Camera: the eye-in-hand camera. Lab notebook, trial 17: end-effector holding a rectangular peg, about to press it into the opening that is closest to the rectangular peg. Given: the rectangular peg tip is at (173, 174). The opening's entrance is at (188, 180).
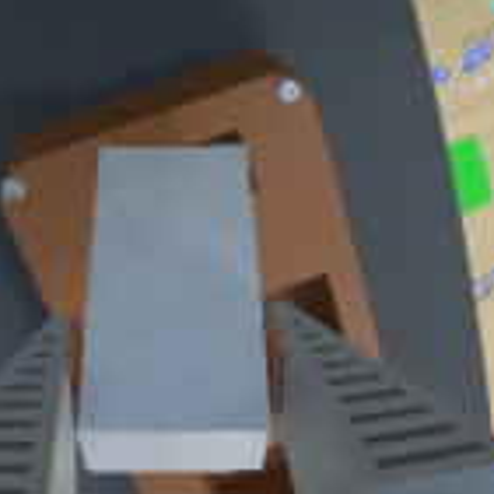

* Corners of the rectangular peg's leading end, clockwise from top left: (100, 147), (246, 145), (241, 199), (105, 201)
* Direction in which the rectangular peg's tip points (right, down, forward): [0.05, -0.66, 0.75]
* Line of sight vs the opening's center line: 23 degrees
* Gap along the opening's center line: 19 mm
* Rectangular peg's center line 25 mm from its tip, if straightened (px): (184, 221)
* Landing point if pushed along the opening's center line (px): (166, 146)
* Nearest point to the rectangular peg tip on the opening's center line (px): (197, 211)
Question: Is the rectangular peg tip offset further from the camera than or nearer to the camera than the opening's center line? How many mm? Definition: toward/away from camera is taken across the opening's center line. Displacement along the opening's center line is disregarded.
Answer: Nearer, 11 mm
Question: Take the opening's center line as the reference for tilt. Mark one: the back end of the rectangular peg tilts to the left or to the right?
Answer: left
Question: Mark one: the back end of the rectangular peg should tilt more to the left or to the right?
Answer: right
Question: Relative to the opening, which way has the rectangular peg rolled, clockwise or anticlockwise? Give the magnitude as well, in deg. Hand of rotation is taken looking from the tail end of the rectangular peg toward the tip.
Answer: Clockwise, 17 degrees
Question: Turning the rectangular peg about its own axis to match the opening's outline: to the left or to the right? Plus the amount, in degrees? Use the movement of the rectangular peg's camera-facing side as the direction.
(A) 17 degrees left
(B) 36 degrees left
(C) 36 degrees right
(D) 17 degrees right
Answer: A
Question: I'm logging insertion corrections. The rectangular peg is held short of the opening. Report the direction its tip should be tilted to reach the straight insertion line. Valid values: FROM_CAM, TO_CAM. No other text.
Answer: FROM_CAM
